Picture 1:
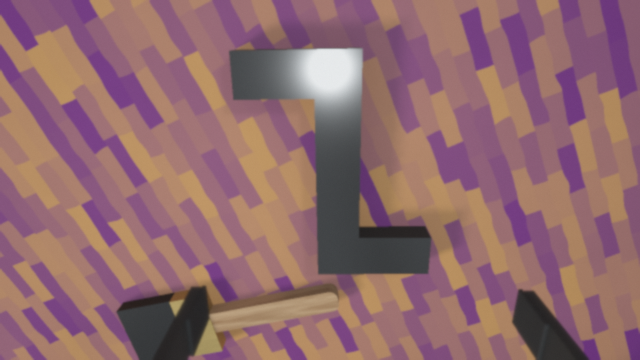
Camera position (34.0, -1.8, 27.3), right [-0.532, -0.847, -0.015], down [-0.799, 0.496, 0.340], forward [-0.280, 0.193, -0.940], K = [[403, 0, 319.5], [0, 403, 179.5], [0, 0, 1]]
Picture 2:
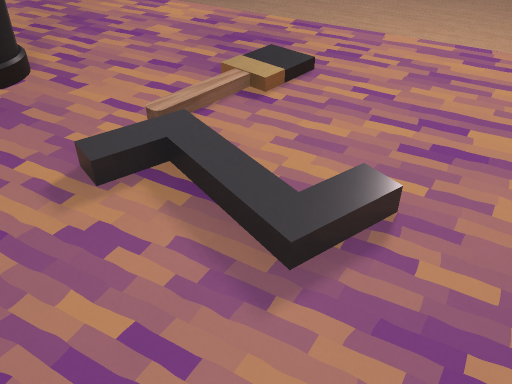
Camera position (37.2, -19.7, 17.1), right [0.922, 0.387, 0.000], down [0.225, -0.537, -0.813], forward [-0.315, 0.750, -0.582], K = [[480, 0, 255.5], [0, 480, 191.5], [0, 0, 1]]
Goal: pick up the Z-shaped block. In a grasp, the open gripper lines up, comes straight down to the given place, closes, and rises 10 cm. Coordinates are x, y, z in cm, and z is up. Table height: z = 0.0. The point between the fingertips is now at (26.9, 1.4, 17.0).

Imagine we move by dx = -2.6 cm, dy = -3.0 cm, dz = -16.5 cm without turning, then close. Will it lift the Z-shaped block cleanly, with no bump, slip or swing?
No.

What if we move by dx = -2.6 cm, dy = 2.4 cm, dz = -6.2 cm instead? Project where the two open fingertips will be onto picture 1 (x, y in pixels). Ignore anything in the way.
(238, 281) and (433, 284)

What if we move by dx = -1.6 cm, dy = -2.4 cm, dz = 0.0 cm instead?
(303, 303) and (611, 307)

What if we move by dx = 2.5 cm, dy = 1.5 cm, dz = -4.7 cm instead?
(172, 201) and (402, 203)

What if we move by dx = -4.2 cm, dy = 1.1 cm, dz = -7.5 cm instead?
(280, 278) and (462, 280)

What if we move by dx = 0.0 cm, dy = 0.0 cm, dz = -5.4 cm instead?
(242, 223) and (459, 225)

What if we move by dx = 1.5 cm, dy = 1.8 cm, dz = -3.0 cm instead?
(168, 244) and (419, 247)

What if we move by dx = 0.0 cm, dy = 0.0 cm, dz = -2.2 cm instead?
(225, 263) and (487, 266)
